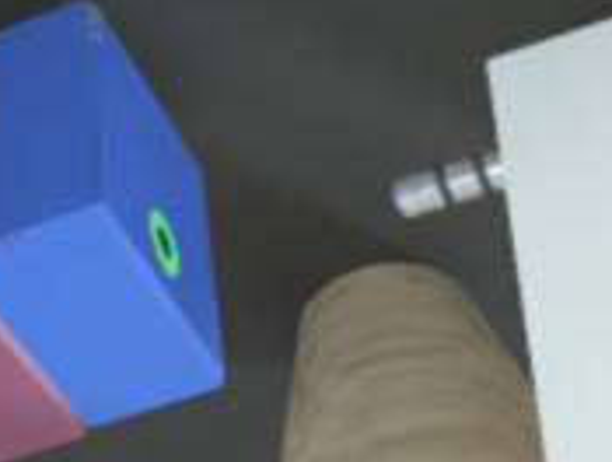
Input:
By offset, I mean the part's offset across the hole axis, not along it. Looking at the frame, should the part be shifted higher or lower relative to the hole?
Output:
Higher

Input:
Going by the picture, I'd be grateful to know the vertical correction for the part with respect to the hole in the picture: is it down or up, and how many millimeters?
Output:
Up, 3.2 mm

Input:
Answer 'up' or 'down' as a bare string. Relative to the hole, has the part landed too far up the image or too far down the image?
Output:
down

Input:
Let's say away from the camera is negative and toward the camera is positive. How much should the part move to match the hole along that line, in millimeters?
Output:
-19.5 mm

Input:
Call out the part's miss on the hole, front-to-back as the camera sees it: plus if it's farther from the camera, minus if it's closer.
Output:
-19.5 mm

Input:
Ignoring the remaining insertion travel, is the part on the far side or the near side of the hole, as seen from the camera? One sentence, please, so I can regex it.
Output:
It is on the near side.
